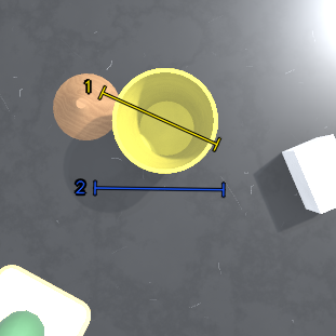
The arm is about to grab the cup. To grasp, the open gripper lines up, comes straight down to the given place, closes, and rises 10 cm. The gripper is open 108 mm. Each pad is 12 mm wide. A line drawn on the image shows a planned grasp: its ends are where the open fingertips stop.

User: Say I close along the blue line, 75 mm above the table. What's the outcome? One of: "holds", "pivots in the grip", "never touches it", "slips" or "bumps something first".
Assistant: never touches it
